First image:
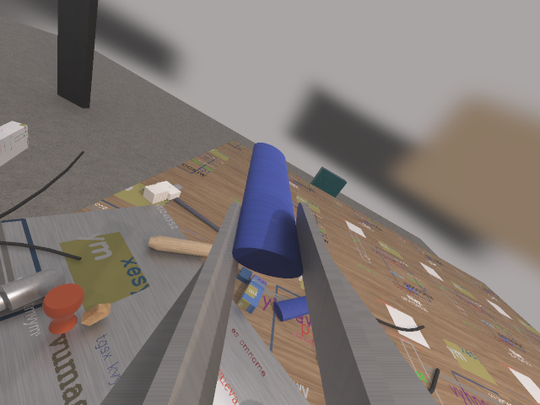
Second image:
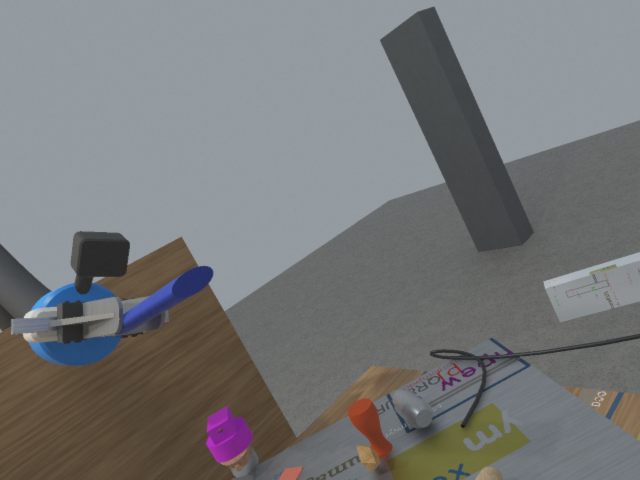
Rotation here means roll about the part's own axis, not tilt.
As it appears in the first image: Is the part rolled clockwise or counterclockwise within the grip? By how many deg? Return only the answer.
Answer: clockwise, 28°
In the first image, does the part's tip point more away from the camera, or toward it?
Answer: away
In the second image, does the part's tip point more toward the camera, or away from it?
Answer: toward
